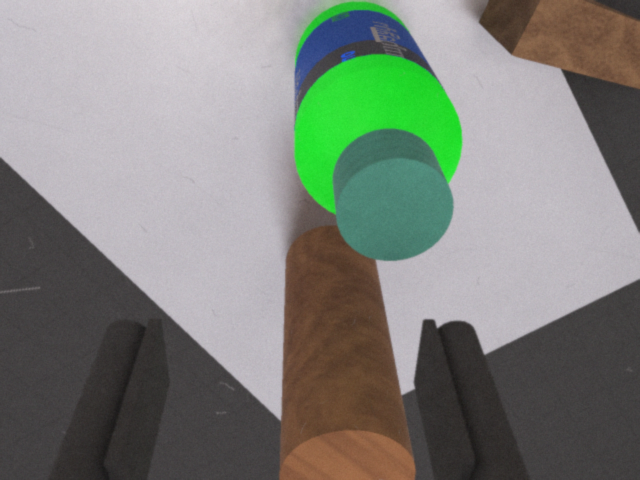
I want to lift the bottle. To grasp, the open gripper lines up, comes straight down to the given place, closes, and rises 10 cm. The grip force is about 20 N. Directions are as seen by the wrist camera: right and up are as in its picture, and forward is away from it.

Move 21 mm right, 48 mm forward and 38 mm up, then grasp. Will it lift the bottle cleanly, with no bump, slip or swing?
Yes

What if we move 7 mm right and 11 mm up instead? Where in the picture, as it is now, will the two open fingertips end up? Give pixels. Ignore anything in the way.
(203, 294) and (454, 295)
